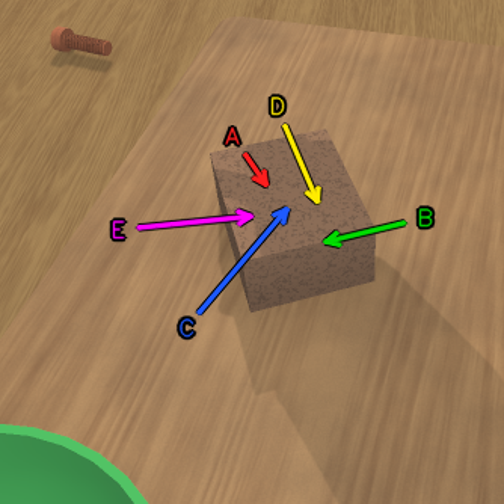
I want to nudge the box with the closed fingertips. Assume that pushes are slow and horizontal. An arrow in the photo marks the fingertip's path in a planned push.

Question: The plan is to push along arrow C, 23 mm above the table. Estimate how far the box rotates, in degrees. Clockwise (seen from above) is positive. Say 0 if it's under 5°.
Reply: -27
